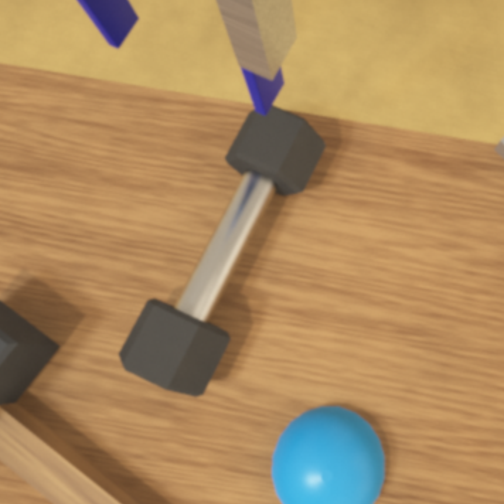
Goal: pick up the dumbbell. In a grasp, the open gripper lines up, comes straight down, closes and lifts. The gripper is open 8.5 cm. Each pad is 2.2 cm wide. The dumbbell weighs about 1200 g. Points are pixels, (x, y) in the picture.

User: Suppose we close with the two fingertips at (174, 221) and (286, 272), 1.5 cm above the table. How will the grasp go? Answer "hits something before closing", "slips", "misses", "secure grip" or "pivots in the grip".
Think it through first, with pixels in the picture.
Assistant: Way in: clear.
The fingers overlap it by 2.2 cm from their tips.
Width at the pads: 2.3 cm
Once gripped, the pads press on it head-on.
Weight: about 1200 g
Center of mass: (227, 244), 0.0 cm horizontally from the middle of where it's gripped
The pads can hold that.
Answer: secure grip
